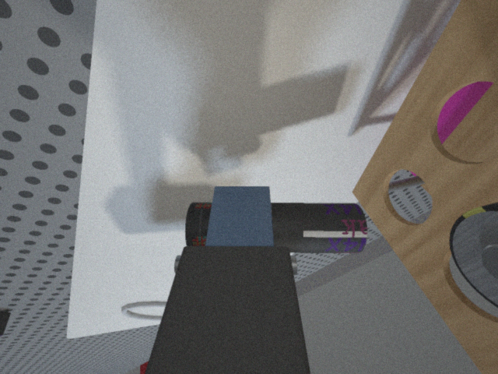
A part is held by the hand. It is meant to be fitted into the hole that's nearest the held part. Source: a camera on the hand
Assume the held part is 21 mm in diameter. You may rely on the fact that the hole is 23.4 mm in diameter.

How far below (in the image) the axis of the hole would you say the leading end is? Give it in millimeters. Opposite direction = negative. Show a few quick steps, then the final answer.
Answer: Leading end at (355, 227), hole at (404, 197)
Gap along the axis ≈ 20.4 mm
Pushed straight in, it lands at (396, 217)
Its miss has a component of 17.4 px toward the bottom of the picture
Scale that way ≈ 2.44 px/mm
Offset = 17.4 / 2.44 = 7.1 mm
=> +7.1
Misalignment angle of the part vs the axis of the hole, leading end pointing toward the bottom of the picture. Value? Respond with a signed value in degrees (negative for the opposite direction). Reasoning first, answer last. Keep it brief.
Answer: Leading end at (355, 227)
50 mm back along its center line: (238, 227)
If it were straight, that would be at (241, 256)
The difference has a component of 30.2 px toward the top of the picture
At about 2.52 px/mm, that's 30.2 / 2.52 = 12.0 mm
Its rear end leans asin(12.0 / 50) = 14° that way, so its leading end points toward the bottom of the picture
=> +14
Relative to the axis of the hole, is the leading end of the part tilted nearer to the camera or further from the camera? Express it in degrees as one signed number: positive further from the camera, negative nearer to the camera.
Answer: -7
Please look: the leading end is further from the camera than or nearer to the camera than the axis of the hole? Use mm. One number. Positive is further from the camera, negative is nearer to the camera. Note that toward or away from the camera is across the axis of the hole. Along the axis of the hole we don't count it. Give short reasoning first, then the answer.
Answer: Leading end at (355, 227), hole at (404, 197)
Gap along the axis ≈ 20.4 mm
Pushed straight in, it lands at (396, 217)
Its miss has a component of 15.0 px further from the camera
Scale that way ≈ 1.81 px/mm
Offset = 15.0 / 1.81 = 8.3 mm
=> +8.3
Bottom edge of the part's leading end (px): (358, 253)
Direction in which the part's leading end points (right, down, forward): [1.00, 0.00, -0.01]
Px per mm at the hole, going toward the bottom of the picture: 2.5
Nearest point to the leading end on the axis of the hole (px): (361, 207)
